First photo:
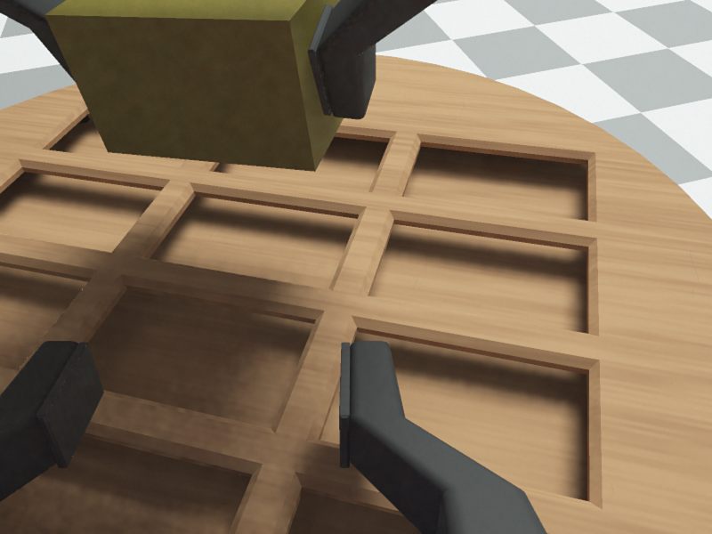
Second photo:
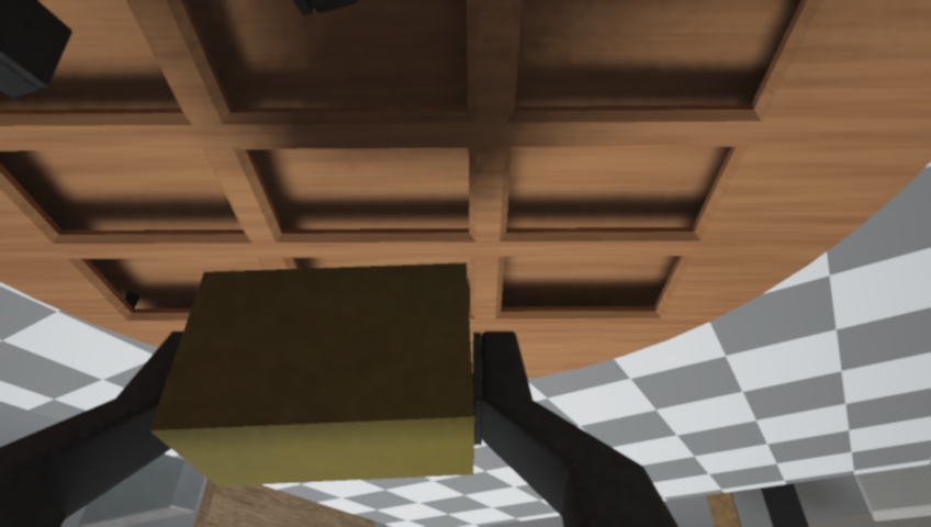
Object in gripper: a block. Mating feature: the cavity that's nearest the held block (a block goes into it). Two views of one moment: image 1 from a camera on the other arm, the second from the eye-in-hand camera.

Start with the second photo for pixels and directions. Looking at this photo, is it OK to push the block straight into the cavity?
No. Swing the block's rear end 2 degrees left, pivoting on its leading end. Move the block 1 mm toward the camera. Then guide it straight in.

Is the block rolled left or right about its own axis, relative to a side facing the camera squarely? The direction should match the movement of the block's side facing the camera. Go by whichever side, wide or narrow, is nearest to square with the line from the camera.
Left

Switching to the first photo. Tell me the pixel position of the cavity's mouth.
[253, 230]

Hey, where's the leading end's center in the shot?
[233, 126]

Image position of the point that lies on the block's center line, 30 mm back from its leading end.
[202, 13]

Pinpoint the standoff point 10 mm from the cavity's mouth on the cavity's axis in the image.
[248, 205]

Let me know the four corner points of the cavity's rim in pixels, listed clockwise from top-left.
[192, 186], [359, 209], [327, 284], [142, 253]

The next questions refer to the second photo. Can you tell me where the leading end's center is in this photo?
[349, 308]

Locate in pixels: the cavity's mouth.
[366, 199]

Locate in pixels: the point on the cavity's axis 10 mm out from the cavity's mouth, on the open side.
[361, 225]

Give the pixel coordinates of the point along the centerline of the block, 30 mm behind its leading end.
[335, 427]

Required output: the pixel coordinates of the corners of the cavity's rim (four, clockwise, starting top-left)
[243, 154], [468, 153], [469, 237], [280, 238]

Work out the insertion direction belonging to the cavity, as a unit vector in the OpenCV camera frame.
[0.00, -0.79, 0.62]

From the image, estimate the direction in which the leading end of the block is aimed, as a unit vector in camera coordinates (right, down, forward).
[-0.04, -0.78, 0.63]

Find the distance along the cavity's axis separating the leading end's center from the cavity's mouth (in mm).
36 mm

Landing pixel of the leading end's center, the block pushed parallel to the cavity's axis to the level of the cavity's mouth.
[366, 203]

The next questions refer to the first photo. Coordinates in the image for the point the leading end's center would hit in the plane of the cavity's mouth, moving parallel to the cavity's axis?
[255, 227]

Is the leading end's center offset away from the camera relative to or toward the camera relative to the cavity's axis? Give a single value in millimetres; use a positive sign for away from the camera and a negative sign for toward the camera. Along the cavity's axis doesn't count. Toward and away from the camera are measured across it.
1

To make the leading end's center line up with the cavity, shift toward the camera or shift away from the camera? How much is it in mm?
Toward, 1 mm
